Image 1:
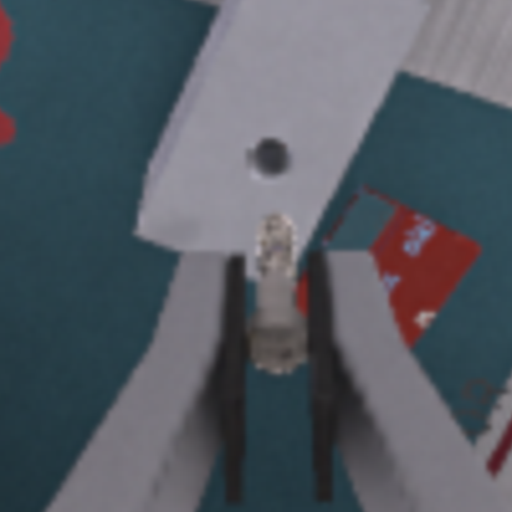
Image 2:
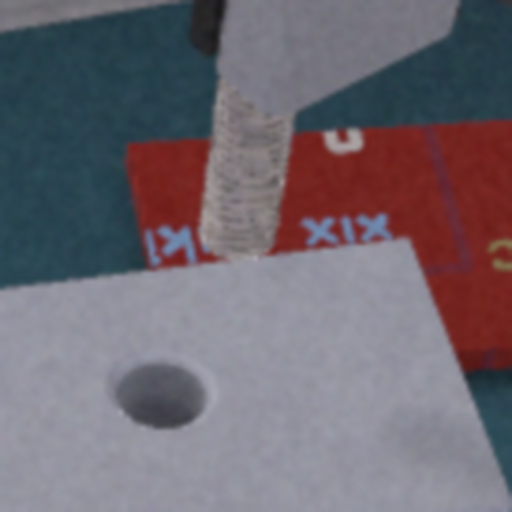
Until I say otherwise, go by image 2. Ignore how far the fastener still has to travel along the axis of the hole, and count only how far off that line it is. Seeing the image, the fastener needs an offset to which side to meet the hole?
The left

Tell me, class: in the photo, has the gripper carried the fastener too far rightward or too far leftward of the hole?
It has carried it too far rightward.

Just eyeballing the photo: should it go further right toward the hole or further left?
It should go further left.

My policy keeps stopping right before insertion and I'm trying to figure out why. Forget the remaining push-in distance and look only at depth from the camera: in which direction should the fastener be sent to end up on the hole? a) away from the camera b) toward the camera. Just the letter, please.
b

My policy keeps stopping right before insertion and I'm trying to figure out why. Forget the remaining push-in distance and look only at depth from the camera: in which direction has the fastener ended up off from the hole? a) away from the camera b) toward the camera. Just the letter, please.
a
